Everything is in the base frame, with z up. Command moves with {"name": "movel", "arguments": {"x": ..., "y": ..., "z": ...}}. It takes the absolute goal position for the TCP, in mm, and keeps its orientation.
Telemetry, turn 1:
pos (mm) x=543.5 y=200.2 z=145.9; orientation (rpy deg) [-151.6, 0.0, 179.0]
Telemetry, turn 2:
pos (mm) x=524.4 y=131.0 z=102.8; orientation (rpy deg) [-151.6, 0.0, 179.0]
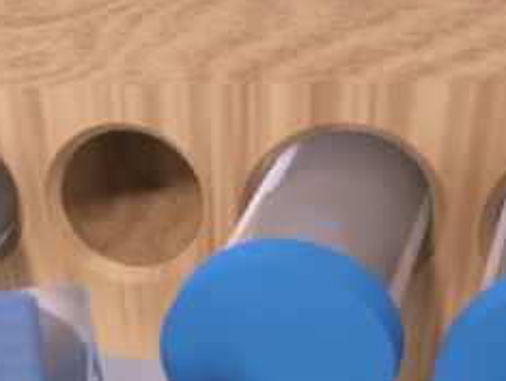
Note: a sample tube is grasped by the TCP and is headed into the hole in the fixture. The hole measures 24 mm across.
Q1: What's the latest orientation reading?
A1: [-151.6, 0.0, 179.0]
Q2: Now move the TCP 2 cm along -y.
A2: {"name": "movel", "arguments": {"x": 524.4, "y": 111.0, "z": 102.8}}
